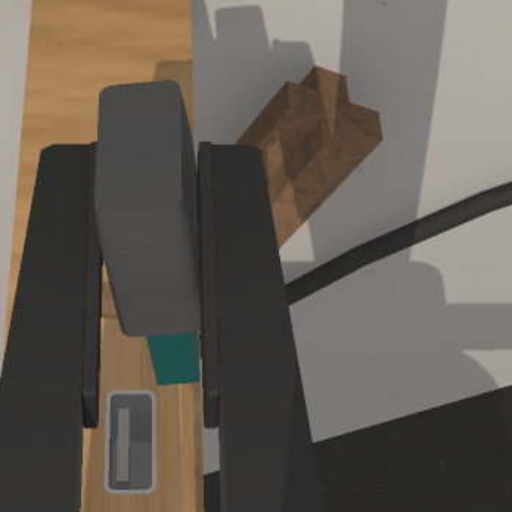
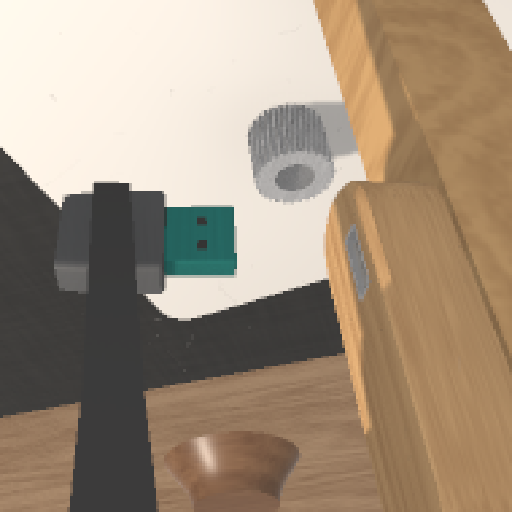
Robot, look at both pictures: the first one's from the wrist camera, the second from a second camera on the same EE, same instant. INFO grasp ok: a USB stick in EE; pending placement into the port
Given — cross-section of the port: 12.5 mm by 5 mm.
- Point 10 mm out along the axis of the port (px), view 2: (301, 260)
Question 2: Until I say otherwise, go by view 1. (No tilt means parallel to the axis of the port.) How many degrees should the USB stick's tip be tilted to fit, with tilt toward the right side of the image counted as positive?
-7.7°
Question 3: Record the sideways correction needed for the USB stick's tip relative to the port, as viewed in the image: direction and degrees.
Left, 7.7°
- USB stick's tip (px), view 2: (235, 240)
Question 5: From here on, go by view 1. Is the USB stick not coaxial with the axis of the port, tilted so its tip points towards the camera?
Yes
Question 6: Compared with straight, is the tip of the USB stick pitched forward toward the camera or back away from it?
The tip is pitched forward toward the camera.
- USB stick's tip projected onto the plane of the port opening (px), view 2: (366, 243)
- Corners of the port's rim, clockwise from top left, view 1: (110, 394), (151, 394), (151, 489), (108, 489)
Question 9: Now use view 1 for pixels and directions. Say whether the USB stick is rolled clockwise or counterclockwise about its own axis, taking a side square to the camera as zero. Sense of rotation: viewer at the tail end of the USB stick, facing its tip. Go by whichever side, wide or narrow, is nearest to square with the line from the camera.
Clockwise
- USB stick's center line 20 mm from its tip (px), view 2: (119, 241)
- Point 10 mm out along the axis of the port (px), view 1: (129, 398)
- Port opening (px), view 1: (130, 440)
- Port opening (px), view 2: (357, 261)
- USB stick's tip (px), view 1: (178, 337)
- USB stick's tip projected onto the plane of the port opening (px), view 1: (175, 441)
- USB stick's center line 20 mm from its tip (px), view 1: (153, 215)
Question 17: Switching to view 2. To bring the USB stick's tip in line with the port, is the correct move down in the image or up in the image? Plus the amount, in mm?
3.1 mm down
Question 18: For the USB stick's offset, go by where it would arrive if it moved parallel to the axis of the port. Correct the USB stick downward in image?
Yes
